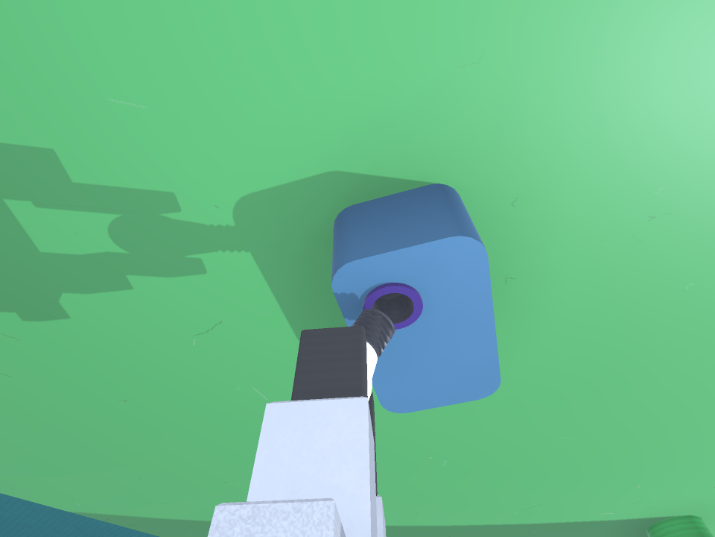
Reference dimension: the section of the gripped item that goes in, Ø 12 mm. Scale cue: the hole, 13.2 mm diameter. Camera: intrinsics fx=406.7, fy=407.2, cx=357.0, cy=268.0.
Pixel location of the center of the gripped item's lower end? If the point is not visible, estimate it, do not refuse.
(378,322)
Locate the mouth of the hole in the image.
(393,308)
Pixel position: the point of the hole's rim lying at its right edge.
(414,306)
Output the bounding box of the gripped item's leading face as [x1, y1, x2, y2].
[361, 307, 395, 336]
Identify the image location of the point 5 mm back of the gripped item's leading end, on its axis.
(370,333)
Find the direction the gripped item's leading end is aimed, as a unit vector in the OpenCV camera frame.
[0.50, -0.57, 0.66]
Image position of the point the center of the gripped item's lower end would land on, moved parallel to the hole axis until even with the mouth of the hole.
(377,311)
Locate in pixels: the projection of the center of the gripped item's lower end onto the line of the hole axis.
(394,320)
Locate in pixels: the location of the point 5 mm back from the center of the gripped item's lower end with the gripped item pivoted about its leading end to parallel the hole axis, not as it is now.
(379,334)
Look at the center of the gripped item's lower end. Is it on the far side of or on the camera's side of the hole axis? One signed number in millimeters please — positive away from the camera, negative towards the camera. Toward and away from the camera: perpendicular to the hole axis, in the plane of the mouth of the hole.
0
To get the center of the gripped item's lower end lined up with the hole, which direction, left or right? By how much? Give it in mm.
right, 5 mm
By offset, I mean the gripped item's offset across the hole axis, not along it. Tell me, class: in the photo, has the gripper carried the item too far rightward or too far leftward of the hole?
It has carried it too far leftward.
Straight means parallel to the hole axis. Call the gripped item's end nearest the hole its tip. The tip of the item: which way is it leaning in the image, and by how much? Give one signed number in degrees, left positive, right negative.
-32°
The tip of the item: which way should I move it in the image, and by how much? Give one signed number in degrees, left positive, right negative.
32°
